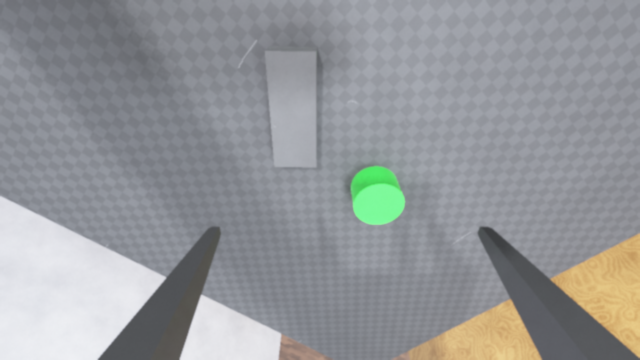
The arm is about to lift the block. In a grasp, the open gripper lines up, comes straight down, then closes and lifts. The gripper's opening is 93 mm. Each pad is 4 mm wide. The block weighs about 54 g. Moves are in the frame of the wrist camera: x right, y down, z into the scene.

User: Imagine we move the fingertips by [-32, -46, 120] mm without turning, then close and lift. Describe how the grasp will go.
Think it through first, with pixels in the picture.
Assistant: Open fingertips: [229, 142] and [353, 142]
Their height above the table: 30 mm
Way in: clear.
Between the pads: nothing. They close 10 mm short of it.
Answer: The fingers miss it, and close on air.
